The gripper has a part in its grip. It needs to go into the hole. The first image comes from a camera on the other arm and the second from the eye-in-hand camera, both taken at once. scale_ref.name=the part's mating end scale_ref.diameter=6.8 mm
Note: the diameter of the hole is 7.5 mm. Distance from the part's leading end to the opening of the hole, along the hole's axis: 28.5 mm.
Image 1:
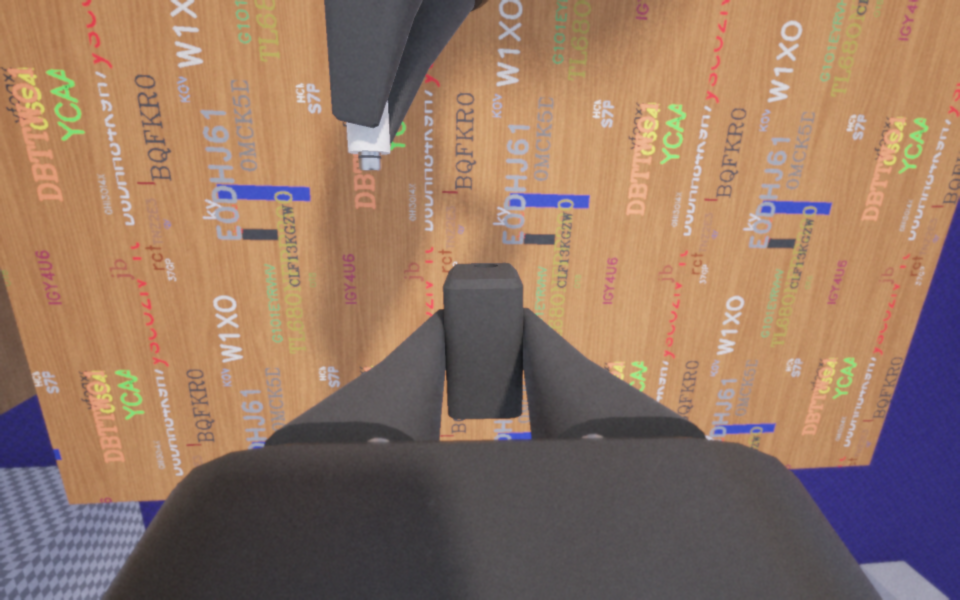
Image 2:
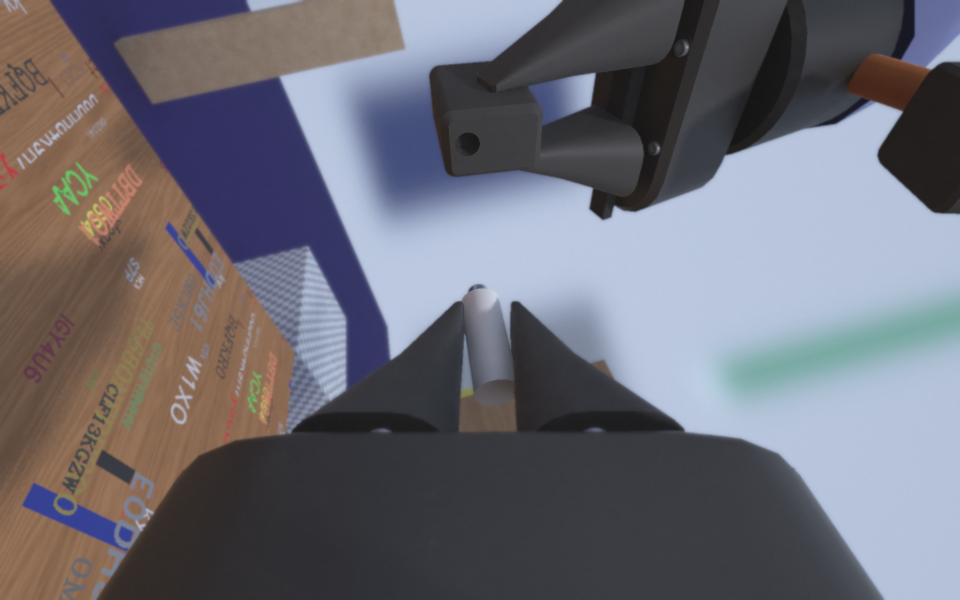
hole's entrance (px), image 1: [486, 265]
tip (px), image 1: [370, 170]
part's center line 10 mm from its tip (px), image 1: [368, 134]
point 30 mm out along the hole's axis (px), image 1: [484, 163]
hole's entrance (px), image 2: [467, 144]
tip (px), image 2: [477, 290]
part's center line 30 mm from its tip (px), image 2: [492, 368]
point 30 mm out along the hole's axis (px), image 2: [485, 200]
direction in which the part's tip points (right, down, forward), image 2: [-0.14, -0.71, 0.69]
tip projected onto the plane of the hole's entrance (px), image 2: [464, 235]
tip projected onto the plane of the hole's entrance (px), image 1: [377, 266]
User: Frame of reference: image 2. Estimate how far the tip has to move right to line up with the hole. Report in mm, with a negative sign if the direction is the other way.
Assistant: 8.5
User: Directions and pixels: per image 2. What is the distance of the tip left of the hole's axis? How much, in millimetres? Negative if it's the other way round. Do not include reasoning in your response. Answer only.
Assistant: 8.5
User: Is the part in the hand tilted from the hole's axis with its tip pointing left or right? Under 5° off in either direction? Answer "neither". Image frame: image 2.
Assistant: neither
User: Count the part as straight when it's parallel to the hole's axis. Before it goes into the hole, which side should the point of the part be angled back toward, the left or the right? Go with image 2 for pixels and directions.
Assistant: It should be angled back toward the left.
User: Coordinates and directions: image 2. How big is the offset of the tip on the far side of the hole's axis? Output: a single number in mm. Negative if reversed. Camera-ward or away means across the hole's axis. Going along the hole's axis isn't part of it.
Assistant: 32.8
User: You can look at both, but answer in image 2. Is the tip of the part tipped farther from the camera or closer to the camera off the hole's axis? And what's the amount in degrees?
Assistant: farther, 1°
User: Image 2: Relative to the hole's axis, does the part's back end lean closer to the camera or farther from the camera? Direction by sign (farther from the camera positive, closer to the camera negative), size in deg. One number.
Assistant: -1
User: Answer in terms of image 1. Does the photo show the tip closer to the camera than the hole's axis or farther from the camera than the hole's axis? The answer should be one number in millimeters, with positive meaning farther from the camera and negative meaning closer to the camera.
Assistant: 6.5
